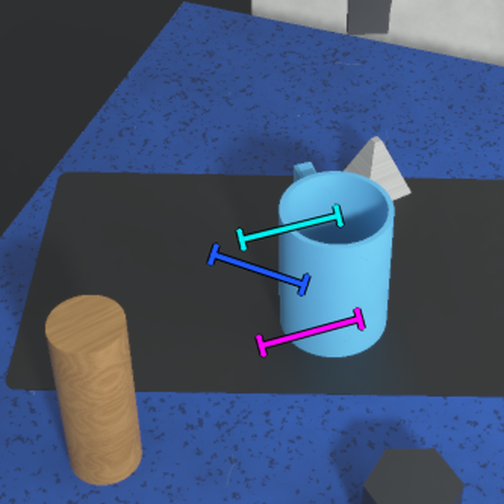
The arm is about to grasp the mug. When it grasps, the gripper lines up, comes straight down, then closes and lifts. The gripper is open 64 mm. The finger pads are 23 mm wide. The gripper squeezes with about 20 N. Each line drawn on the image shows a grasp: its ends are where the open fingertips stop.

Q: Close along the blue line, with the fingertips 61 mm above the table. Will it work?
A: No
